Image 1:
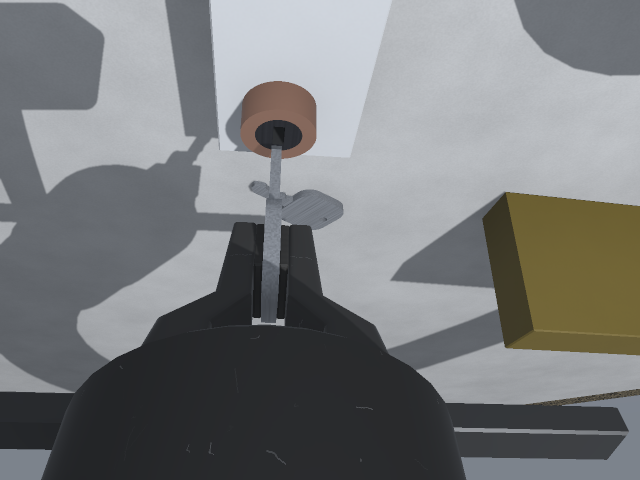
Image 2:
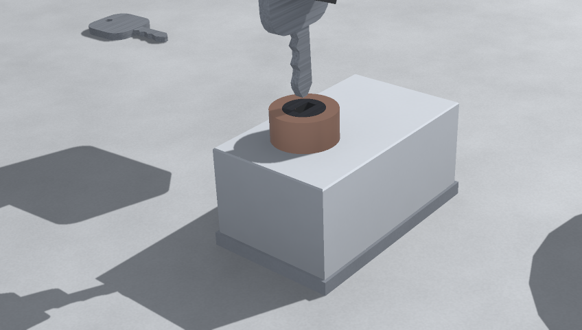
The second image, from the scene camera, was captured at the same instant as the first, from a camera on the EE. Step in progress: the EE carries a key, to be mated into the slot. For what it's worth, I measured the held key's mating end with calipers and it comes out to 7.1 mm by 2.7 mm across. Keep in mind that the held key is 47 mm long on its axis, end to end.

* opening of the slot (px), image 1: (278, 135)
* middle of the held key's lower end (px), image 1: (276, 148)
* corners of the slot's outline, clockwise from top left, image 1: (273, 126), (285, 127), (283, 144), (272, 143)
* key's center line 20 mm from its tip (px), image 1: (273, 211)
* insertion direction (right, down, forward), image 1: [-0.01, -0.88, 0.47]
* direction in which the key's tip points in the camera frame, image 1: [0.01, -0.89, 0.46]
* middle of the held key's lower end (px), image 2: (301, 95)
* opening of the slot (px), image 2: (304, 107)
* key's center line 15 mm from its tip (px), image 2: (298, 47)
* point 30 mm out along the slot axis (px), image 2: (300, 9)
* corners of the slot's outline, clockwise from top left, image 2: (291, 110), (307, 102), (316, 104), (299, 113)
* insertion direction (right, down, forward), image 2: [0.04, 0.88, 0.47]
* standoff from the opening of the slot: 4.0 mm
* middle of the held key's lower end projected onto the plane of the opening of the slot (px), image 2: (301, 107)
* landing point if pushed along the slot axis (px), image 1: (276, 136)
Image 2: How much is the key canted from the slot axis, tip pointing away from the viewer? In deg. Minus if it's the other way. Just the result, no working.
0
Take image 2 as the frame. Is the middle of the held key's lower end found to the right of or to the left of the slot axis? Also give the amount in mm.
0.6 mm left
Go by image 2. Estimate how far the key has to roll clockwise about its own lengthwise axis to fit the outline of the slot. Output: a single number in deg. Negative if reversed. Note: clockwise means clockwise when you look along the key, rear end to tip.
1
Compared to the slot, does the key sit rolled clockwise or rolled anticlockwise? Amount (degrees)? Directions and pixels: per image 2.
1° anticlockwise
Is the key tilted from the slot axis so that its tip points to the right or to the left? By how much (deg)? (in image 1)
1° right
